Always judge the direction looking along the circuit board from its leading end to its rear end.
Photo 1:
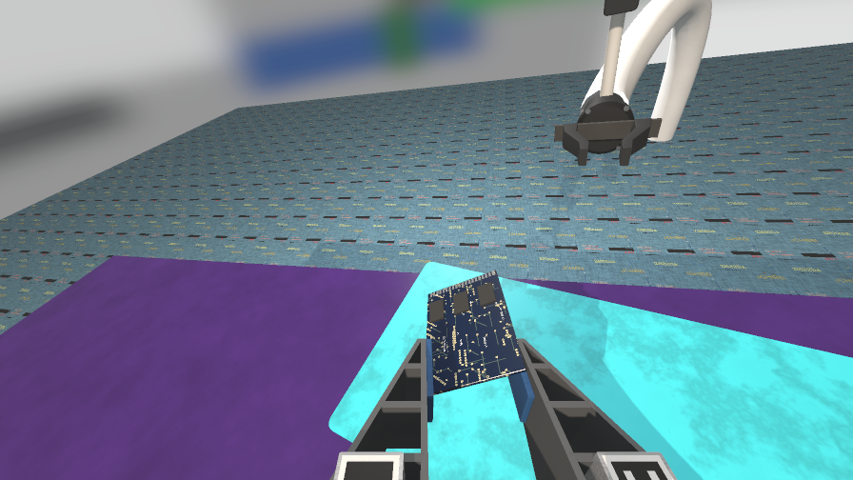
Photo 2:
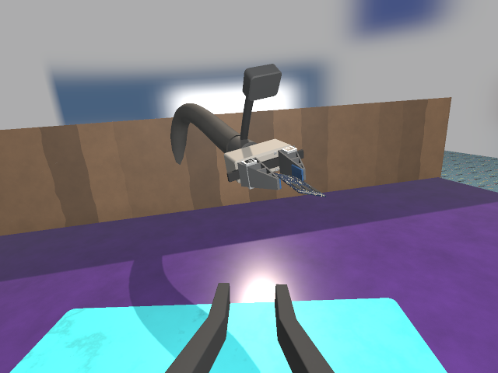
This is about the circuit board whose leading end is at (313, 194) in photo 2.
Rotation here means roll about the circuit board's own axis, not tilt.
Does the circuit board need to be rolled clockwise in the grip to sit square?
No
